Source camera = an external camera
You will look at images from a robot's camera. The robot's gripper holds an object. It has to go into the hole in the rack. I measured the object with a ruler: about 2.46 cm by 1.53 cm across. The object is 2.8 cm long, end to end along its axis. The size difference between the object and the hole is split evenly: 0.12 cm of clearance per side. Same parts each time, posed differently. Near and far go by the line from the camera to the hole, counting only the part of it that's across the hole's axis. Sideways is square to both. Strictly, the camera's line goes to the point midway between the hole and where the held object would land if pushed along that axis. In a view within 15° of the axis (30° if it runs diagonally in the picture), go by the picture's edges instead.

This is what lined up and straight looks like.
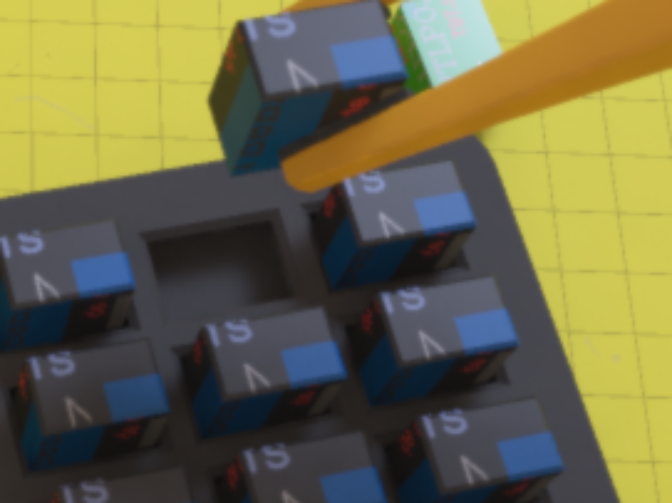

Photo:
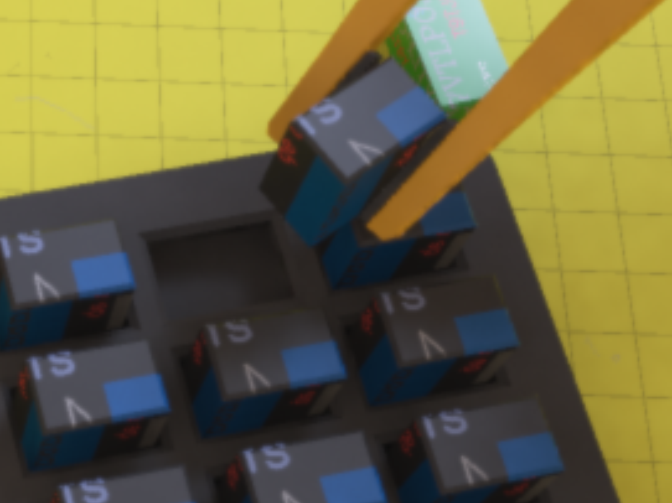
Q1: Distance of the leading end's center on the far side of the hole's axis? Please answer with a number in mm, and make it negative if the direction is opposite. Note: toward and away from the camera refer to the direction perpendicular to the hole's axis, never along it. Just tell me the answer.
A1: 12.7
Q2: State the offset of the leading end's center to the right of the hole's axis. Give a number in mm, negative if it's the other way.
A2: 12.2
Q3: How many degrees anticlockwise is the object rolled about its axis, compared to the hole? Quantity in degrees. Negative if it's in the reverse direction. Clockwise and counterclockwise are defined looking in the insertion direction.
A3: 23.9
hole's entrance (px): [222, 266]
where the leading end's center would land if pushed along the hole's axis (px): [300, 242]

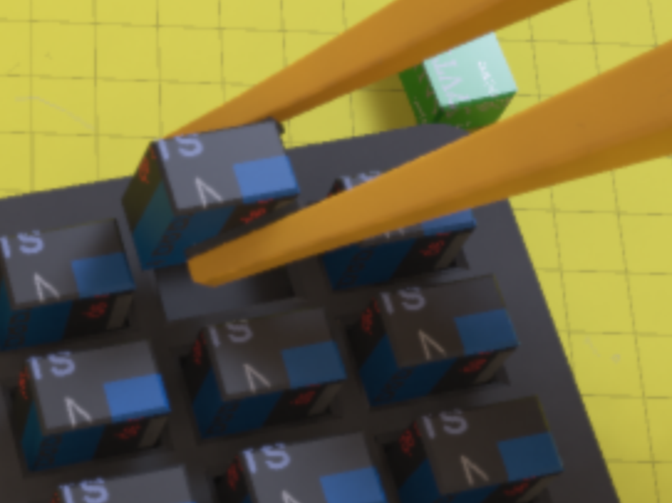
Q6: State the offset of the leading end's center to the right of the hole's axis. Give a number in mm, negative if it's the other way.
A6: -9.1
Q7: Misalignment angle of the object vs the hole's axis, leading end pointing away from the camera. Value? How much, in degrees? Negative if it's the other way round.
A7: 0.2
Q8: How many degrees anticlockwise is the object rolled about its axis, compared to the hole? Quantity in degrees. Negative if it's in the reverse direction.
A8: 1.9
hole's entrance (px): [222, 266]
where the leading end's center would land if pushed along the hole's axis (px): [176, 257]

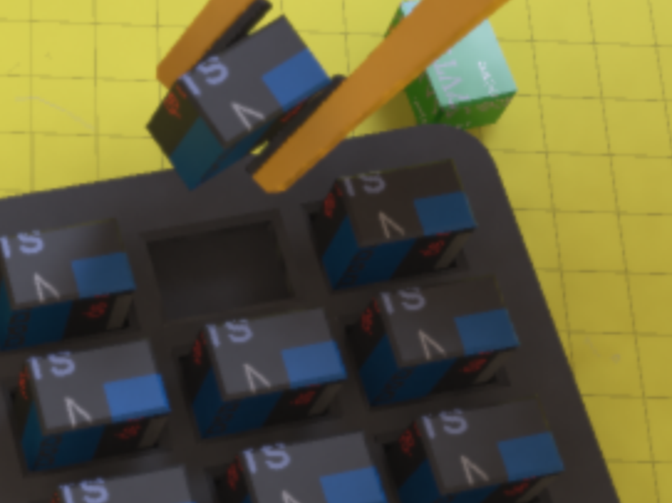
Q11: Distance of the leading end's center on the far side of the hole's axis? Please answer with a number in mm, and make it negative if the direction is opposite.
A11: 13.7
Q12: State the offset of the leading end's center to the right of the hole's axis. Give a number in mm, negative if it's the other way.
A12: -11.4
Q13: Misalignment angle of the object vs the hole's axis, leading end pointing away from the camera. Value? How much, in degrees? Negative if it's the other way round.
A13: 7.9
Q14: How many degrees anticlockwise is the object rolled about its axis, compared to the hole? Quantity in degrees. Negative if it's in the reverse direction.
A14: 22.1
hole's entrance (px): [222, 266]
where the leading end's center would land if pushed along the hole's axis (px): [193, 190]

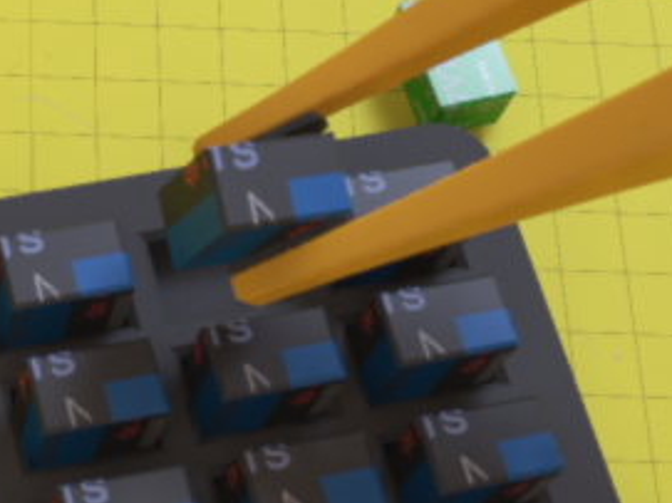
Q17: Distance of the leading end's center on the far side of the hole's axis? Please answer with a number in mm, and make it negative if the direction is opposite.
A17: -6.8
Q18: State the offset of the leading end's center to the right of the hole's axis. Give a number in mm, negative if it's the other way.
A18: -2.7
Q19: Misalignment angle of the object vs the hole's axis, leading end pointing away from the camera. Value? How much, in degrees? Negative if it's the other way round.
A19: 4.8
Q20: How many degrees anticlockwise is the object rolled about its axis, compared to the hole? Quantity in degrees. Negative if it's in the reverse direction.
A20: 0.0
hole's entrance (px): [222, 266]
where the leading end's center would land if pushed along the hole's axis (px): [197, 288]

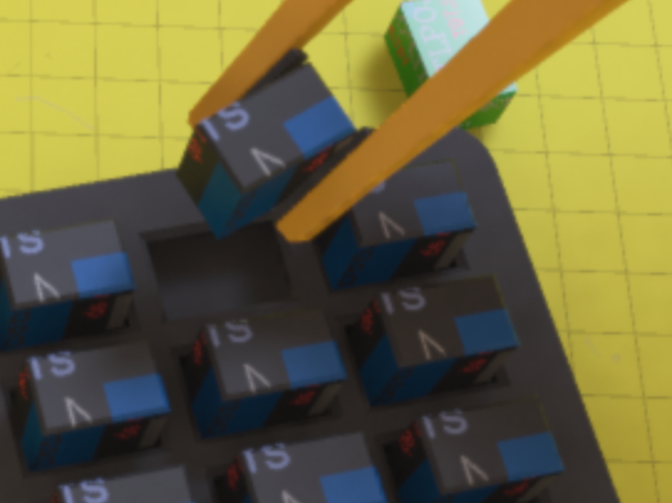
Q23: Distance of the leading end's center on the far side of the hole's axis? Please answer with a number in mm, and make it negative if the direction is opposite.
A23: 6.7
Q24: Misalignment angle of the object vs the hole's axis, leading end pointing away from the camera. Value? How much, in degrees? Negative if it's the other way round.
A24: 7.7
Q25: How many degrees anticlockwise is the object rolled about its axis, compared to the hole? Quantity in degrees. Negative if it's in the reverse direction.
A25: 18.4
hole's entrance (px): [222, 266]
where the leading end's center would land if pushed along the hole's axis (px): [224, 235]

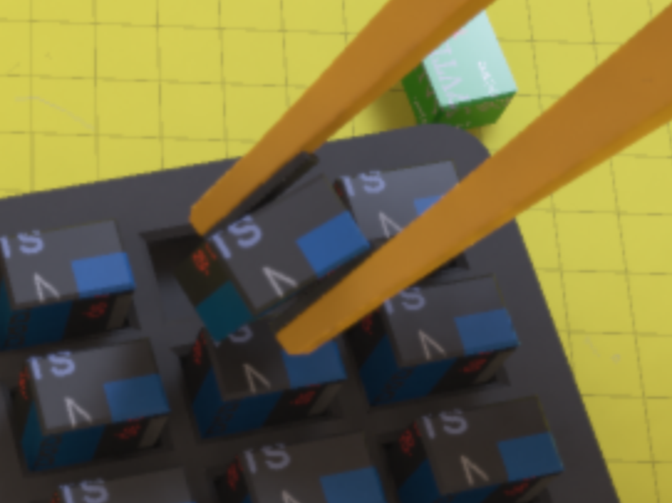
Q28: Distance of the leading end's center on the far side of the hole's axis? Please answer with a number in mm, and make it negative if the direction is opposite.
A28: -14.5
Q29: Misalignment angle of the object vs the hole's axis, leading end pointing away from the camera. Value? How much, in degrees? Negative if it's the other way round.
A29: 9.4
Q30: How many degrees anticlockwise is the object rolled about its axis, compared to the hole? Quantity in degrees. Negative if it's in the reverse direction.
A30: 19.6
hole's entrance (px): [222, 266]
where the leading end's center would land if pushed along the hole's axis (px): [217, 336]

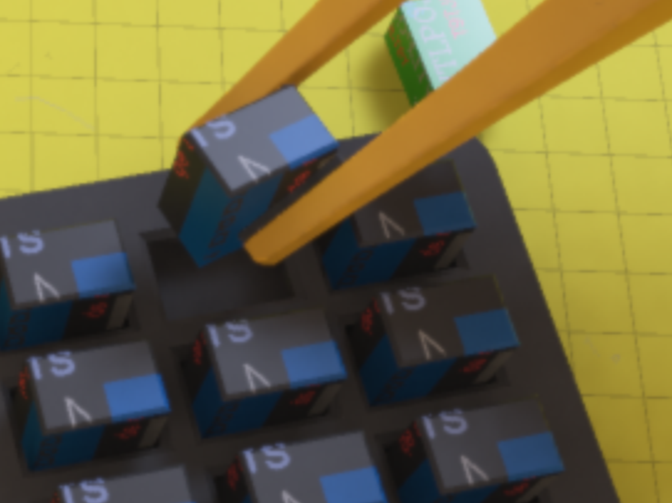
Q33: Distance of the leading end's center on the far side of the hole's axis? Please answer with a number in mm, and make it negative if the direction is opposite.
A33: 2.3
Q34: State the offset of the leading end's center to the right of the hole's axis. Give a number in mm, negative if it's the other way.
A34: -2.9
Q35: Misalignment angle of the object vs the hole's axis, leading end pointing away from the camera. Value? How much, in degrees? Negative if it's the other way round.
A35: -4.6
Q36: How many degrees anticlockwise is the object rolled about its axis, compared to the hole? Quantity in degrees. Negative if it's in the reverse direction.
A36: 17.1
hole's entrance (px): [222, 266]
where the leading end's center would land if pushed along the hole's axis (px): [212, 251]
